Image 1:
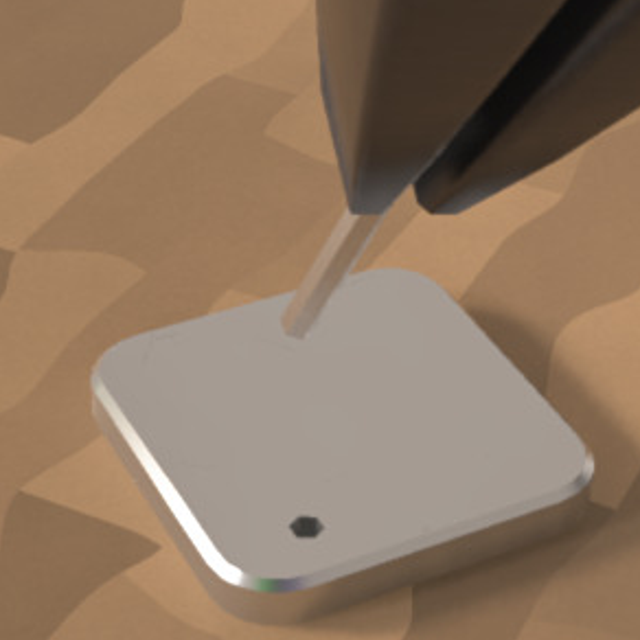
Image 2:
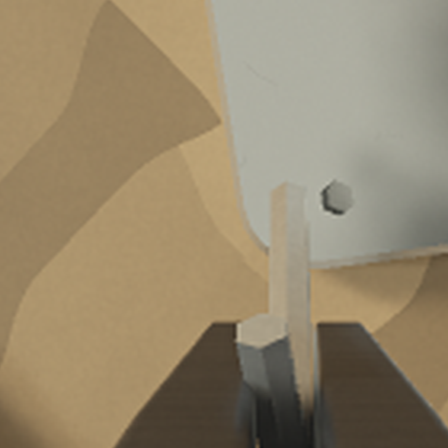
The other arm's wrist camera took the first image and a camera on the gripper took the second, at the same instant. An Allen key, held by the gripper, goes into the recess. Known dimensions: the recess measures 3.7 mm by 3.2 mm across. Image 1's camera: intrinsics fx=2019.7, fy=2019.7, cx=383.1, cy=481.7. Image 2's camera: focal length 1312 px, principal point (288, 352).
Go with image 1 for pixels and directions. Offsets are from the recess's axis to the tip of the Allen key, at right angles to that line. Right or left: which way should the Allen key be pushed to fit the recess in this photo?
It should be pushed to the right.

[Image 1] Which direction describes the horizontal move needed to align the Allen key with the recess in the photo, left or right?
Right

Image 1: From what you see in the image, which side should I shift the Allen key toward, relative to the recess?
The right

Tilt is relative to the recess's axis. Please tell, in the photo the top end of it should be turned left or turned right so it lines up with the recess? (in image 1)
left

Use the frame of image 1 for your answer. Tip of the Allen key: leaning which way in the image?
Left

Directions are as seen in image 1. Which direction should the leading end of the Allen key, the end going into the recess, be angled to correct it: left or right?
right

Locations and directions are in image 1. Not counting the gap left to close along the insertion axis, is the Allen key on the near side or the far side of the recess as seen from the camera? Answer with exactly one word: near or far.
far

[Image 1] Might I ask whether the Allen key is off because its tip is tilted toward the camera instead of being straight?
No
